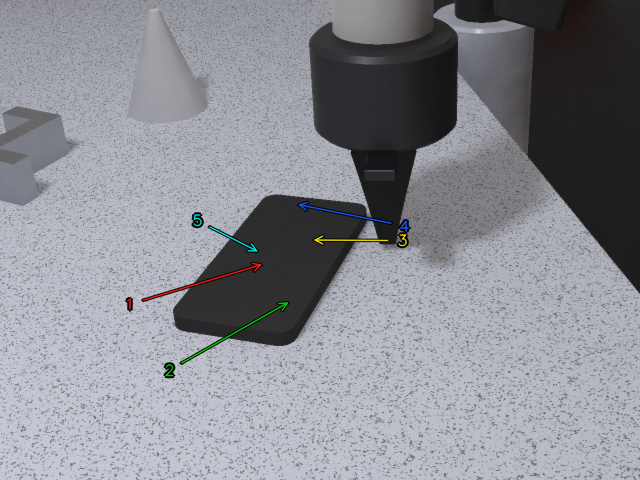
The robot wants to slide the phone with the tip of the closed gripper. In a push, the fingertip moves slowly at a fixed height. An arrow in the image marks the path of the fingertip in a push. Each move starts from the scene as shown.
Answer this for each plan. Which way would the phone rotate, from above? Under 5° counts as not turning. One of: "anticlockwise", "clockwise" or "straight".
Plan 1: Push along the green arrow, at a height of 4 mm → anticlockwise
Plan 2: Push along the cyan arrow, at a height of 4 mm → straight
